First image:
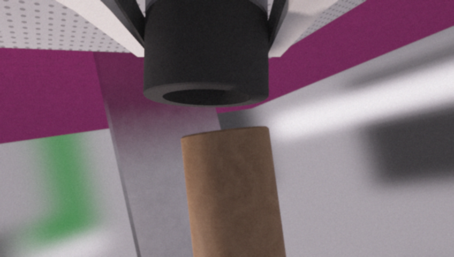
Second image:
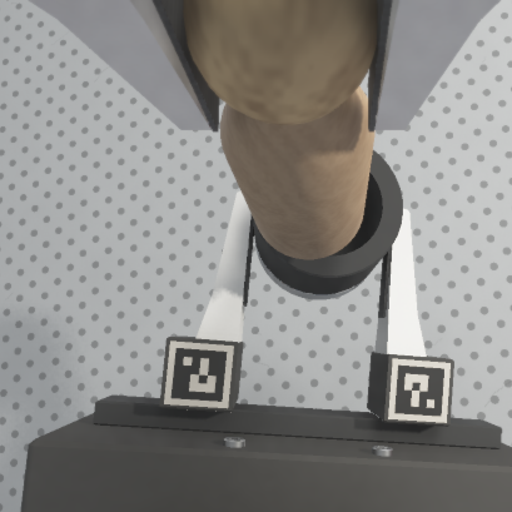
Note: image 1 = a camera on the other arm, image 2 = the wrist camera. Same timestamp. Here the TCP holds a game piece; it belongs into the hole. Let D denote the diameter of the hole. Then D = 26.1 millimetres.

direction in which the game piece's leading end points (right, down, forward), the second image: [-0.01, 0.17, 0.98]
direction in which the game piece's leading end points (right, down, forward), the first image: [-0.12, -0.99, 0.07]
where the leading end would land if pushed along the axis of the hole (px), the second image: (305, 221)
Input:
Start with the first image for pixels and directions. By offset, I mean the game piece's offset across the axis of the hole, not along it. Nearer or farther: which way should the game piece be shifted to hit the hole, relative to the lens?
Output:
Farther
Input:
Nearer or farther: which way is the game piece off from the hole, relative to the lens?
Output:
Nearer
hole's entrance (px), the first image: (207, 98)
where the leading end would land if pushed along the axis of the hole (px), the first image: (224, 95)
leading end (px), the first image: (224, 132)
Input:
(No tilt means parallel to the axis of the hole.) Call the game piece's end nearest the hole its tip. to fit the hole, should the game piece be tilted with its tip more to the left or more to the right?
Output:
right
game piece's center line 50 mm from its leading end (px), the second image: (291, 81)
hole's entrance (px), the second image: (329, 203)
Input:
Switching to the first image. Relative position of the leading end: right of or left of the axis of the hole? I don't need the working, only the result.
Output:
right
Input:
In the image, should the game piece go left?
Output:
Yes
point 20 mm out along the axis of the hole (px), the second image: (340, 170)
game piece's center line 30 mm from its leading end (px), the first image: (238, 242)
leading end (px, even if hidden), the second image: (308, 206)
